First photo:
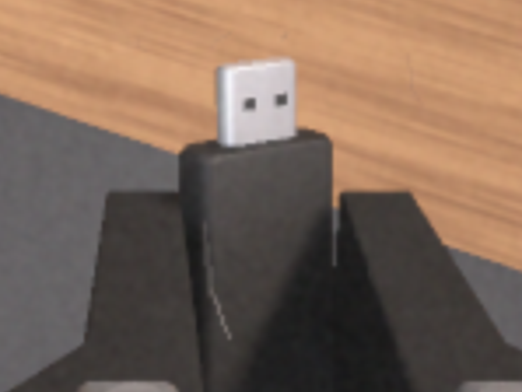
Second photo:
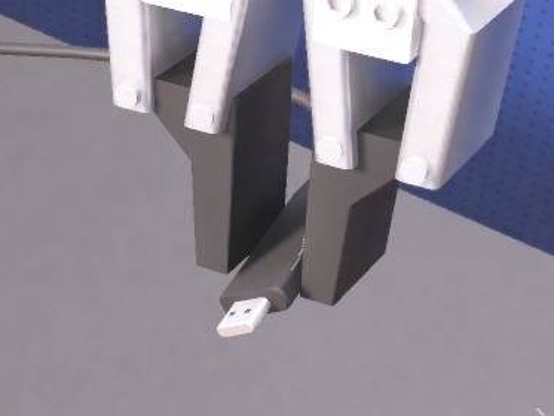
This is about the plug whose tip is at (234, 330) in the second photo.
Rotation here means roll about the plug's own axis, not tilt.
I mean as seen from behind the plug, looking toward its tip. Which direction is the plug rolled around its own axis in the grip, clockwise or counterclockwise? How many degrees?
Clockwise, 30°
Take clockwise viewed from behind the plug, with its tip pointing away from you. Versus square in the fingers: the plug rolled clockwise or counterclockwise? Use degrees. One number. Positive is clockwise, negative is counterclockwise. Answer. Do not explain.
+30
